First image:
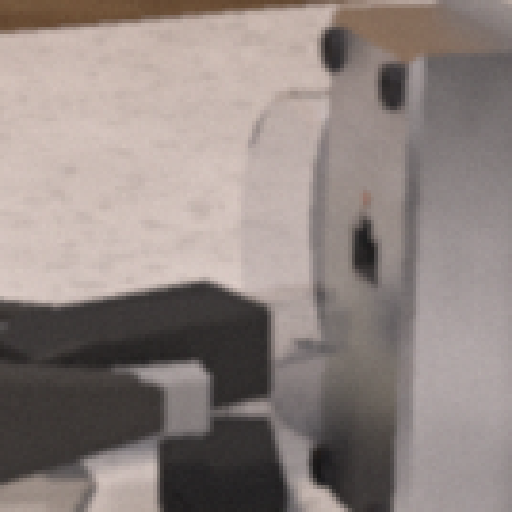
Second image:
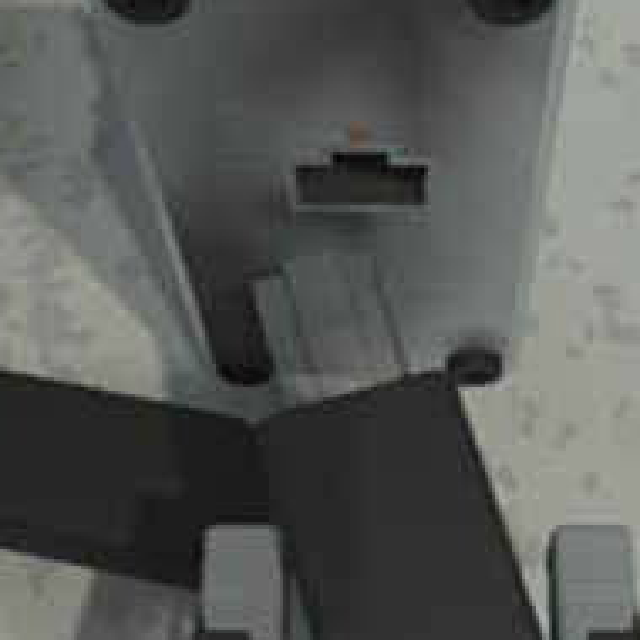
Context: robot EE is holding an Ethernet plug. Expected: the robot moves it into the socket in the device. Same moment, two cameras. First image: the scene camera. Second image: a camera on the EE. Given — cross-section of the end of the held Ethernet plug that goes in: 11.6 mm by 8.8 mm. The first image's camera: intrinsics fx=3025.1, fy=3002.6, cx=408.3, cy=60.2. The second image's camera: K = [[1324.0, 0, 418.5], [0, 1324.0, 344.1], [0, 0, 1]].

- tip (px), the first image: (326, 321)
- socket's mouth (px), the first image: (365, 255)
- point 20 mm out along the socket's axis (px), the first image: (230, 264)
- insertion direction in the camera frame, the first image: [0.94, -0.04, 0.33]
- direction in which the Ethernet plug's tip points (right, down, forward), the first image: [0.81, -0.11, 0.58]
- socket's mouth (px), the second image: (362, 186)
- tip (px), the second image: (313, 281)
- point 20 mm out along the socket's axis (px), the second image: (357, 385)
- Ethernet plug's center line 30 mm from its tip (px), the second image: (401, 570)
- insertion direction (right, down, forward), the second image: [0.00, -0.90, 0.45]
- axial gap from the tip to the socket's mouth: 4 mm
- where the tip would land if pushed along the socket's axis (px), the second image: (315, 247)
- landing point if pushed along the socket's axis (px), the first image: (352, 319)
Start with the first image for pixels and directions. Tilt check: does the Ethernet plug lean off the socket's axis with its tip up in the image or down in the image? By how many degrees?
up, 5.6 degrees
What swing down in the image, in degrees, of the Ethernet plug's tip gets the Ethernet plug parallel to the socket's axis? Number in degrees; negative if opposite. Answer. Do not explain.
5.6
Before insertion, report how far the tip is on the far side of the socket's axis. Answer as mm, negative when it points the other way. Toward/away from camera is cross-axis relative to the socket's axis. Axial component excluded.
8
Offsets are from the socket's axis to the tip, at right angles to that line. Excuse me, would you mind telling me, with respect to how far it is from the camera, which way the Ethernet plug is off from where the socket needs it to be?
Too far from the camera
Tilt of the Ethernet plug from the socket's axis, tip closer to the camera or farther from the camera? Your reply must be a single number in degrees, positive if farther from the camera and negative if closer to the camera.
16.0
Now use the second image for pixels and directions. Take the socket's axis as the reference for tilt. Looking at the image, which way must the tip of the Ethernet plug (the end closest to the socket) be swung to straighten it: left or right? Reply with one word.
right
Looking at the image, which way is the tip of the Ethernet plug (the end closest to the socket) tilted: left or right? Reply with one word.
left
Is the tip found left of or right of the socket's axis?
left
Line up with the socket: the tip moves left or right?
right
